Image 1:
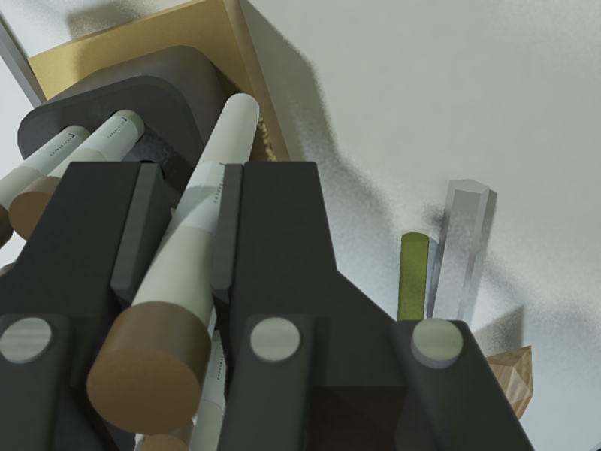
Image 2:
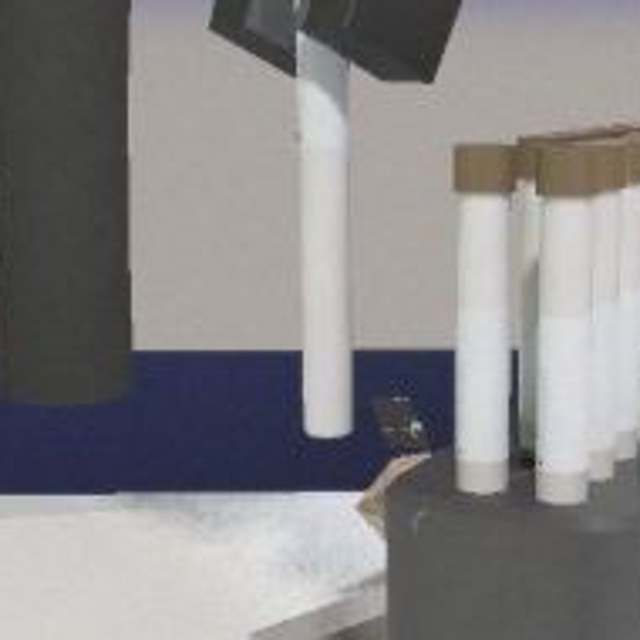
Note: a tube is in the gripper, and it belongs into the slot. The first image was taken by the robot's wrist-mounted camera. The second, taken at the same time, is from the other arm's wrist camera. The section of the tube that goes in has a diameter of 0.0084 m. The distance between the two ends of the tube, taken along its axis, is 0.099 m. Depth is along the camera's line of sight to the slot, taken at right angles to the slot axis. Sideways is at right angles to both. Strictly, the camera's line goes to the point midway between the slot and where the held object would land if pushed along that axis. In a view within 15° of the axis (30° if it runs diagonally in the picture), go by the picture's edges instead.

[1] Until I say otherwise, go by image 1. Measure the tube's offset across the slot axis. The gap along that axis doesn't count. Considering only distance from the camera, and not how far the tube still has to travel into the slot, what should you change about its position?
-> Move it farther from the camera
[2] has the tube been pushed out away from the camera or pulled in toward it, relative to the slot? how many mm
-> pulled in toward the camera, 29.4 mm
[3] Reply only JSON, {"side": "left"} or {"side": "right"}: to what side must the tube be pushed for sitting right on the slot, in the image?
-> {"side": "left"}
